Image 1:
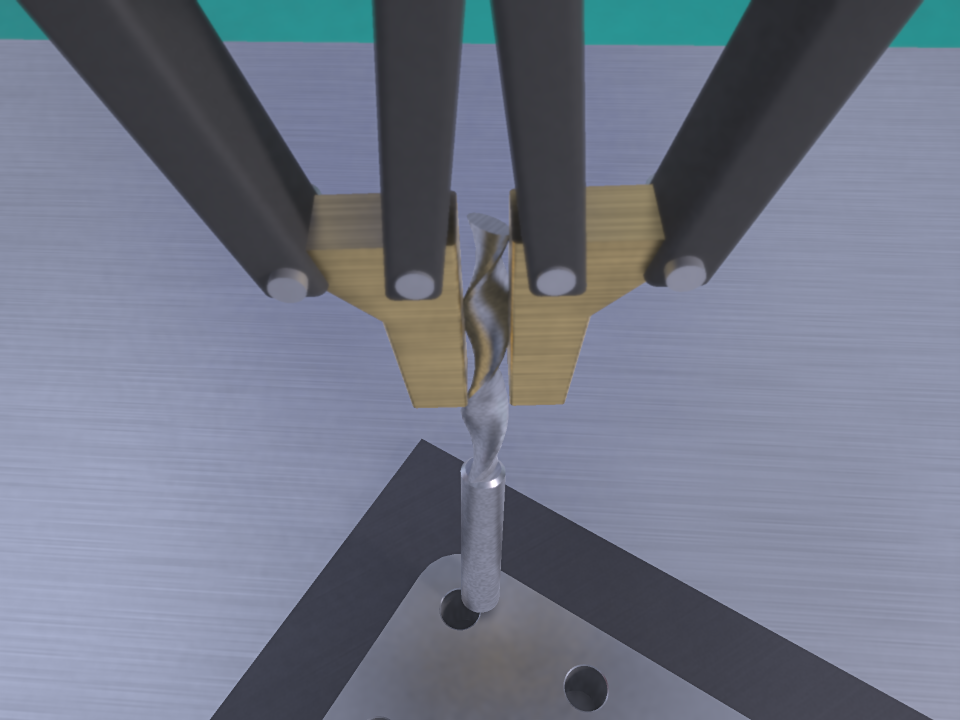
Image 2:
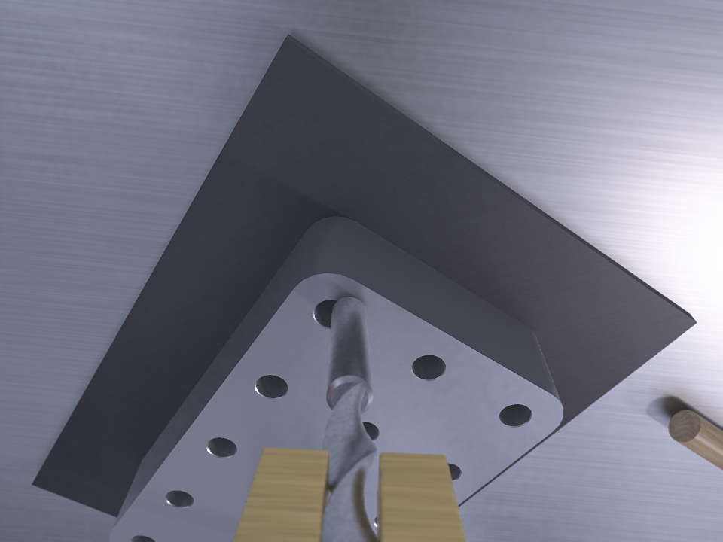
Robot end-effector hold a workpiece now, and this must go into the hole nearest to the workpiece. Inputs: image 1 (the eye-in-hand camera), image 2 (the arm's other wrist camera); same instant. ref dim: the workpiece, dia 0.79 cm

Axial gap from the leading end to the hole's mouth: 1 mm
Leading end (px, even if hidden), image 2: (348, 311)
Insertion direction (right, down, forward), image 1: [0.03, 0.59, 0.81]

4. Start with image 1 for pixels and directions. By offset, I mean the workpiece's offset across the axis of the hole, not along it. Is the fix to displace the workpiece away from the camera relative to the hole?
No

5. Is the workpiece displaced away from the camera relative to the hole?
Yes
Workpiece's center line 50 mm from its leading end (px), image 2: (349, 436)
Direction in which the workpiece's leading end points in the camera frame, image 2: [-0.01, -0.29, 0.96]
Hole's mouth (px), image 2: (331, 314)

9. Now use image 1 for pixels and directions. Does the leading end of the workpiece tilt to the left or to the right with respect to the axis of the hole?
Left

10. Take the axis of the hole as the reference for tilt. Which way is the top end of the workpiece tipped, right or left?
It's tipped right.
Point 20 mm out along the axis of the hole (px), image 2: (324, 373)
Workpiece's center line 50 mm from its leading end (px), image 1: (484, 424)

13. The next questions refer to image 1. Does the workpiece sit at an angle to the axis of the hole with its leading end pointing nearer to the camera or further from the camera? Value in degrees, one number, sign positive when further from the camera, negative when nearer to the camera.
-15

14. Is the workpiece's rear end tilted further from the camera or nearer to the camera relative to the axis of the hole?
Further
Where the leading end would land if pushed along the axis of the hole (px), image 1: (480, 599)
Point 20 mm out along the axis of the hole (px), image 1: (455, 575)
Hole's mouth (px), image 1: (460, 608)
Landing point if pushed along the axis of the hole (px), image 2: (349, 309)
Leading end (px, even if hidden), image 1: (480, 597)

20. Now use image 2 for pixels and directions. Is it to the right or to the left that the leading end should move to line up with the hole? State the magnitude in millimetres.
Left, 4 mm
